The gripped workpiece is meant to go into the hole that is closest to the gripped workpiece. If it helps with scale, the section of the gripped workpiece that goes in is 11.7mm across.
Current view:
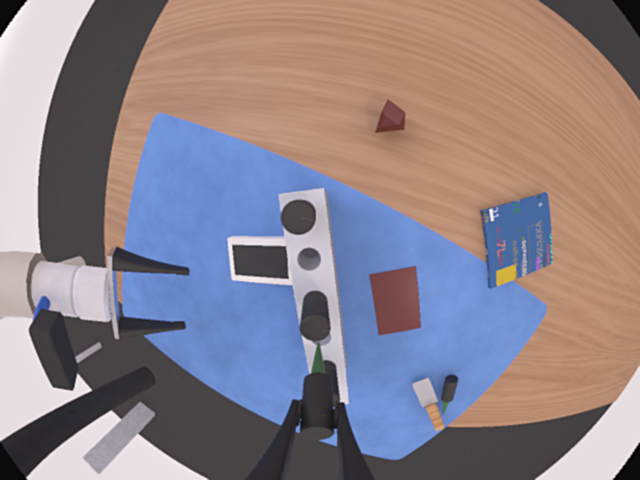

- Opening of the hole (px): (320, 337)
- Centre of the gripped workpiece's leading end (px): (318, 343)
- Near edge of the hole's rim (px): (320, 328)
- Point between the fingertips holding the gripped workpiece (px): (318, 406)
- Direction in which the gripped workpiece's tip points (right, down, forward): [0.01, -0.27, 0.96]
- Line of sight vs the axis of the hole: 33°
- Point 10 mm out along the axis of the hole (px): (321, 344)
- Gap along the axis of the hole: 7.7 mm
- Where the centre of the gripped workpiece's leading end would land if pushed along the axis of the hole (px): (318, 338)
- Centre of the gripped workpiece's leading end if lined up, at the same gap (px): (321, 342)
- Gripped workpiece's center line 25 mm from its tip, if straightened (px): (318, 362)
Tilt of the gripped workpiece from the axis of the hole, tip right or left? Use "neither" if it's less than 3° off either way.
neither
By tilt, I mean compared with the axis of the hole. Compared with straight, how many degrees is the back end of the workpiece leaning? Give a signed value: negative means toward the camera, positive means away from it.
+6°
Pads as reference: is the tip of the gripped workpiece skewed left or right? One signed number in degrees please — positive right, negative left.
-2
